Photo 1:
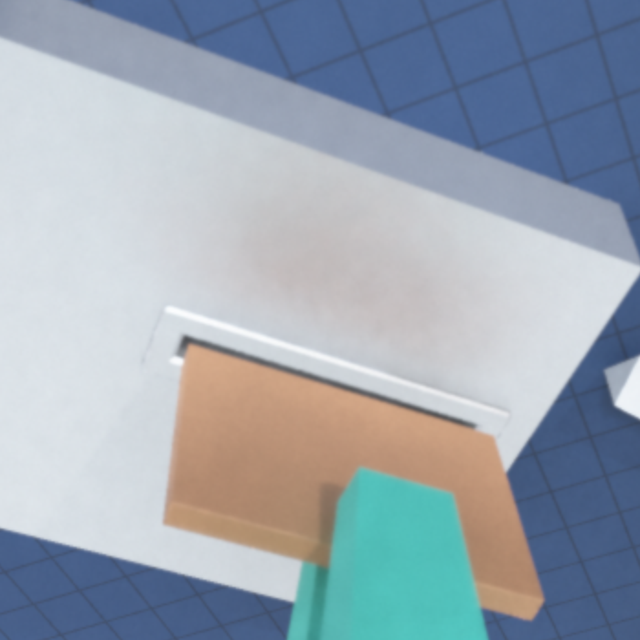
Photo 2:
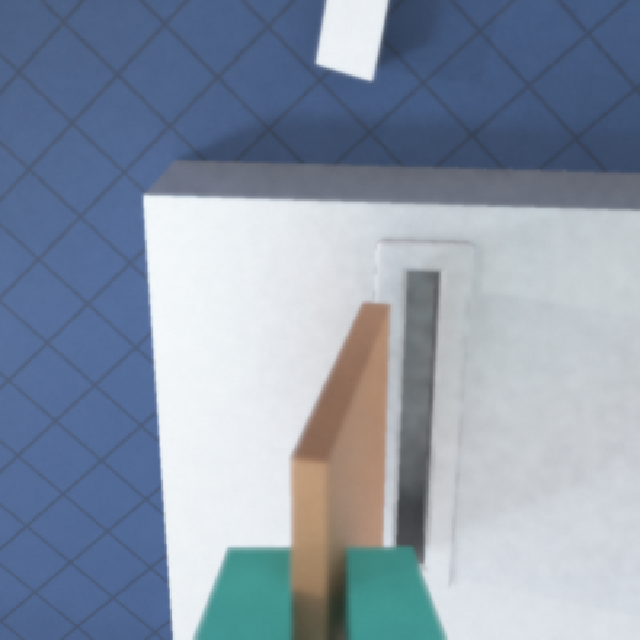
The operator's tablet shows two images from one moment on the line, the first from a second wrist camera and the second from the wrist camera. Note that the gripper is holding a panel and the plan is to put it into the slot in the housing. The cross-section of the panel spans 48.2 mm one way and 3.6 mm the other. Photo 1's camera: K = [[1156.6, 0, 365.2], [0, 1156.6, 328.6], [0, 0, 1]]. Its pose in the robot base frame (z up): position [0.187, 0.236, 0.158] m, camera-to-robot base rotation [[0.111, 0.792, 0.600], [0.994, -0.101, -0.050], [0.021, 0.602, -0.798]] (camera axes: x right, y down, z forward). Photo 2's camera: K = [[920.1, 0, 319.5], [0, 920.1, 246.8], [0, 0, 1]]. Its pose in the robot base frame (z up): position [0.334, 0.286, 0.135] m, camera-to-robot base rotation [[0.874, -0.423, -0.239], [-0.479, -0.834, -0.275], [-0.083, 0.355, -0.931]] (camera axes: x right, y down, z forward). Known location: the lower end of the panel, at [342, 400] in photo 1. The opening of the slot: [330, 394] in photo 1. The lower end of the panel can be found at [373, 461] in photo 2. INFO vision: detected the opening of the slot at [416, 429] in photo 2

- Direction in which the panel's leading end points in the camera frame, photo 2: [0.23, -0.35, 0.91]
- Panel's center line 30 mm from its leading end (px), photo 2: [324, 617]

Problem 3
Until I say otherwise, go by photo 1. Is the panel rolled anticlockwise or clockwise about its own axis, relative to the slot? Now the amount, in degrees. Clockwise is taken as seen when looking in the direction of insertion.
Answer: 0°
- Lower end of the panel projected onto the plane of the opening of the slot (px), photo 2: [374, 429]
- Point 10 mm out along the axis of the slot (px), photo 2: [417, 469]

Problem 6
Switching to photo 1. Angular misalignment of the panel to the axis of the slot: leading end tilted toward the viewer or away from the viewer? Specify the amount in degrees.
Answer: Away, 8°

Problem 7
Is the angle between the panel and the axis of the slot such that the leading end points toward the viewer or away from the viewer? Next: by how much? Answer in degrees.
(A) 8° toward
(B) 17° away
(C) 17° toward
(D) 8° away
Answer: D
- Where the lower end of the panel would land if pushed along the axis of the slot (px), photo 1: [342, 365]
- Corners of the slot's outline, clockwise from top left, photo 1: [183, 337], [478, 427], [465, 447], [174, 359]
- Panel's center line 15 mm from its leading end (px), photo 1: [349, 459]
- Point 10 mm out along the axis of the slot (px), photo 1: [330, 437]

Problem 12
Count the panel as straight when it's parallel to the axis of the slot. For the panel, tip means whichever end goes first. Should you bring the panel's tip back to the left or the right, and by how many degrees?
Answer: The right, 3°

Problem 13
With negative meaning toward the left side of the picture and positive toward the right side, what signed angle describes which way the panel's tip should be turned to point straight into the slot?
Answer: +3°

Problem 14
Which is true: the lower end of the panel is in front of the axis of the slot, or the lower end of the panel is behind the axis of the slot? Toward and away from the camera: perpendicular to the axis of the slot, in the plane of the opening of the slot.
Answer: In front
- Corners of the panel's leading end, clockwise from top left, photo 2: [363, 300], [390, 303], [381, 603], [357, 599]

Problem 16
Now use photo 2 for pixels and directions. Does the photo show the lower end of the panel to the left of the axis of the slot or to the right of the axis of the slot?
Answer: Left

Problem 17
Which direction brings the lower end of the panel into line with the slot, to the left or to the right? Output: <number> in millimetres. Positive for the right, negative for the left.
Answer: 6.1
